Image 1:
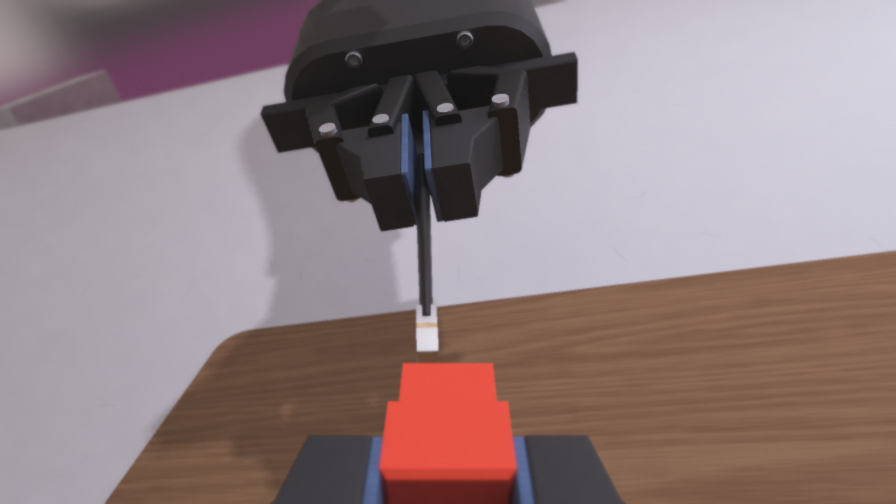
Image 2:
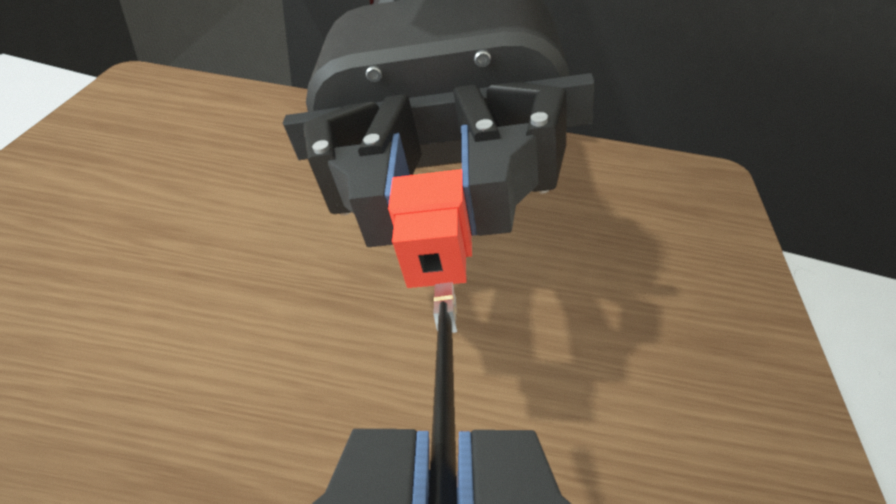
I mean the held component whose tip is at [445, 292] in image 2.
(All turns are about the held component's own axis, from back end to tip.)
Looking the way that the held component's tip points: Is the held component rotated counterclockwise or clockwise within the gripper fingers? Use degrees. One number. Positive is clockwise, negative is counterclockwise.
-10
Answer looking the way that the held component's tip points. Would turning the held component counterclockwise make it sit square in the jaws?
no
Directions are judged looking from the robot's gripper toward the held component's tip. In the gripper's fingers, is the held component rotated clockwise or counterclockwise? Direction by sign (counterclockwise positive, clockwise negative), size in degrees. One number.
10
